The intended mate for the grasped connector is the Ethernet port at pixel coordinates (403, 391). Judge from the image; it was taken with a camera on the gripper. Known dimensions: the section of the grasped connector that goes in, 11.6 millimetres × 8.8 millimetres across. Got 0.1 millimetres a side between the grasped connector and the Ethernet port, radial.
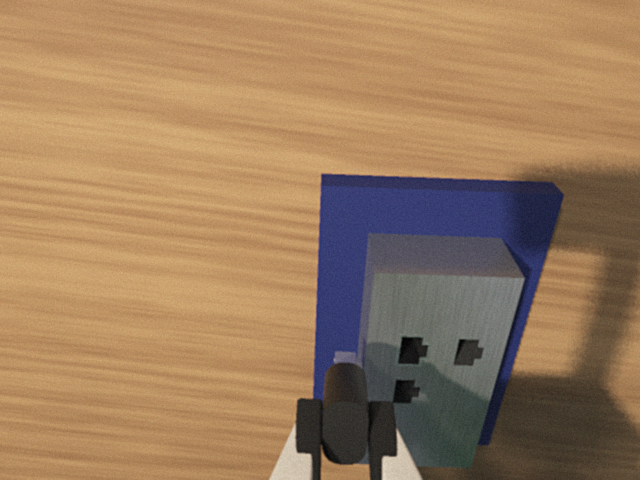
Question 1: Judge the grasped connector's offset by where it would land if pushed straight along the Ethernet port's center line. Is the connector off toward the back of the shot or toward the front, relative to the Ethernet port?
Toward the front

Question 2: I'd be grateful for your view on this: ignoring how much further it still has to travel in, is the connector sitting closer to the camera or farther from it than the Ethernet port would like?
closer

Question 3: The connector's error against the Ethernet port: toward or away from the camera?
Toward

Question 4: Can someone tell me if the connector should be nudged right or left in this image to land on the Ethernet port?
It should be nudged right.

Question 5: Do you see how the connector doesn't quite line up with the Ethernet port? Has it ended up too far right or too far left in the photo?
It's ended up too far left.

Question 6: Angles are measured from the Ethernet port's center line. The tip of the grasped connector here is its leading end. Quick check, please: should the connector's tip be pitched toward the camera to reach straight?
Yes
